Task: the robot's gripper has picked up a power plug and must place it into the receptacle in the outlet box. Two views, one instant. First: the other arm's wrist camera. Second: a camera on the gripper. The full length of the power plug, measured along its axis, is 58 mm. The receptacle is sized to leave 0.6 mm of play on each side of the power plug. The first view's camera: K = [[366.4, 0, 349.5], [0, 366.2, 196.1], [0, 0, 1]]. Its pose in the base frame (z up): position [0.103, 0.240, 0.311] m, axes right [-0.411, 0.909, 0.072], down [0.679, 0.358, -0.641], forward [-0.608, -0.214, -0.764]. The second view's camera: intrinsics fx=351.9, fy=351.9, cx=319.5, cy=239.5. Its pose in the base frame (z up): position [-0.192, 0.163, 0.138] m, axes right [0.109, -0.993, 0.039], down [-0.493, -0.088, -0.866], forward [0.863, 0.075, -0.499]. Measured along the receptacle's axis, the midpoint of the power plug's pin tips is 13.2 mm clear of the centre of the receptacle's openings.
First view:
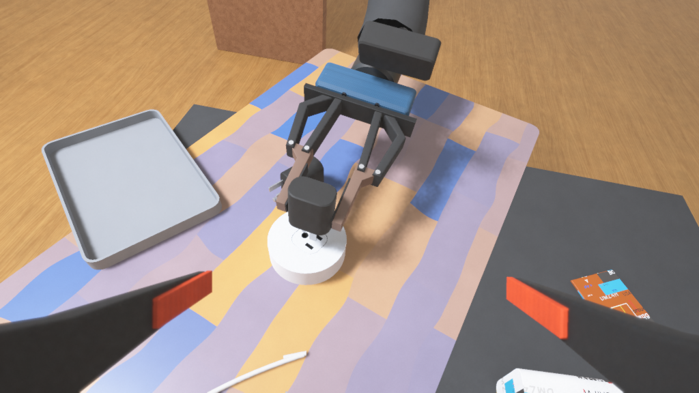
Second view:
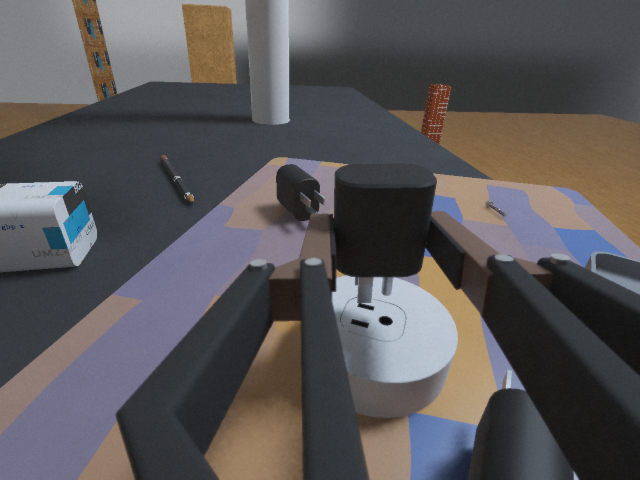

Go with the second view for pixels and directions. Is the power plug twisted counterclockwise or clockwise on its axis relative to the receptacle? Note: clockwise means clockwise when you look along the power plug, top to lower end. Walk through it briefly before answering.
Across its lower end, its midline runs from (355, 293) to (391, 293)
Matched to the receptacle, that would run from (356, 289) to (391, 297)
So it's rolled about 19° counterclockwise
Answer: Counterclockwise

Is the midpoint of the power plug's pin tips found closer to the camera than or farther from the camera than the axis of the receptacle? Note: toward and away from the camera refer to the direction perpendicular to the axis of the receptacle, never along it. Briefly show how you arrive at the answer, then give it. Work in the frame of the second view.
The second view: lower end at (373, 293), receptacle at (373, 317)
The first view: lower end at (310, 232), receptacle at (309, 238)
Let g be the gap along the axis, d the offset away from the second view's camera, and s the offset to the right in the second view
s ≈ -1.6 mm
In the second view it looks 10.9 mm out along the axis: 0.75 g + 0.66 d = 10.9
In the first view it looks 5.5 mm out along the axis: 0.55 g - 0.67 d + 0.49 s = 5.5
Solving: g = 13.2 mm, d = 1.5 mm
Answer: Farther

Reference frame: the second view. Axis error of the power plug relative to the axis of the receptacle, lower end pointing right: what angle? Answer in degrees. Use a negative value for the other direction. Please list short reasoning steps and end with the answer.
Lower end at (373, 293)
50 mm back along its center line: (382, 193)
If it were straight, that would be at (388, 193)
The difference has a component of 5.2 px left
At about 2.58 px/mm, that's 5.2 / 2.58 = 2.0 mm
Its top leans asin(2.0 / 50) = 2° that way, so its lower end points right
Answer: 2

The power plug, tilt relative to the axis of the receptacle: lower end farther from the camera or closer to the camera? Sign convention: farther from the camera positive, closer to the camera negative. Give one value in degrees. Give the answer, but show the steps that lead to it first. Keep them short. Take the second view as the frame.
Lower end at (373, 293)
50 mm back along its center line: (382, 193)
If it were straight, that would be at (388, 193)
The difference has a component of 1.0 px closer to the camera
At about 0.95 px/mm, that's 1.0 / 0.95 = 1.1 mm
Its top leans asin(1.1 / 50) = 1° that way, so its lower end points farther from the camera
Answer: 1
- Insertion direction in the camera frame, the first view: [-0.07, 0.64, 0.76]
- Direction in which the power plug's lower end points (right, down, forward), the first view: [-0.12, 0.64, 0.76]
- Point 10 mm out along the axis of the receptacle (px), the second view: (375, 301)
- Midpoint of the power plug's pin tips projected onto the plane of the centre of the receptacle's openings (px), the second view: (370, 315)
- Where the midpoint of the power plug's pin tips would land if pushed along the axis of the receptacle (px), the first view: (310, 240)
